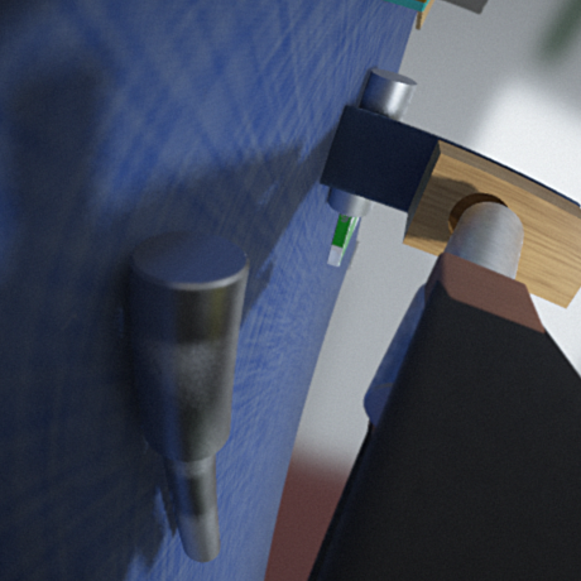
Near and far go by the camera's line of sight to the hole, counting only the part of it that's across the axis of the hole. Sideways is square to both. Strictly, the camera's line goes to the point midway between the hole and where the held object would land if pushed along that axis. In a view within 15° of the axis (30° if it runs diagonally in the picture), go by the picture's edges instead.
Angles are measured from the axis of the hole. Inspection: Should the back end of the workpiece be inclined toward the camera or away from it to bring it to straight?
The back end should be inclined 3° toward the camera.
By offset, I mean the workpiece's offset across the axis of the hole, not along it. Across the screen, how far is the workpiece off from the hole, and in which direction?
2.2 mm to the right
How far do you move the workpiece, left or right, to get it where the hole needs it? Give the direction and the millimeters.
2.2 mm left
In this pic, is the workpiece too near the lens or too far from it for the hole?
Too far
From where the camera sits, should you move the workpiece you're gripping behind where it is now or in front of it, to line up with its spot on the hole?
In front
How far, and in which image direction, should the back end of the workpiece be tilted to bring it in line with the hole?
20° to the right
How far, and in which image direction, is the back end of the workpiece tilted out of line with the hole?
20° to the left
